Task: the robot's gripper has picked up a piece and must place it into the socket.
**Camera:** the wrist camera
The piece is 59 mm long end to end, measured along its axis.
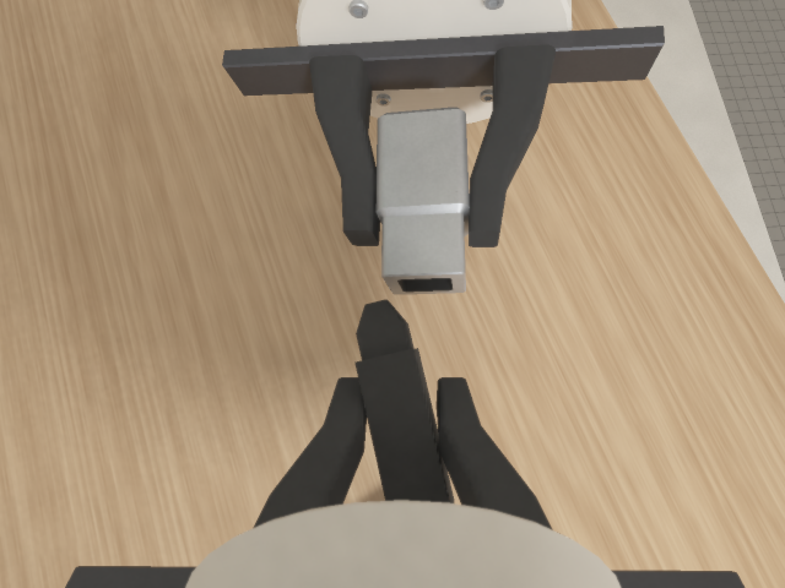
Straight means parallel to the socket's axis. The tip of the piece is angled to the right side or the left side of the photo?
It is angled to the left side.
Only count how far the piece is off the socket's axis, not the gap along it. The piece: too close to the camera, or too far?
Too far
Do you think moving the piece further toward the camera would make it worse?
No
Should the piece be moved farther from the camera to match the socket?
No
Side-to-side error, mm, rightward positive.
-13.3 mm
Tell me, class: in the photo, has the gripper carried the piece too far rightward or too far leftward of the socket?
It has carried it too far leftward.
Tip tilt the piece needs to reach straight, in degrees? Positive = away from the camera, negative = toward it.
+6°
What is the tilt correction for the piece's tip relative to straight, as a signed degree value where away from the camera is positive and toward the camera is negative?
+6°
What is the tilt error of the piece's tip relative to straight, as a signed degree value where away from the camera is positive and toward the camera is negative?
-6°
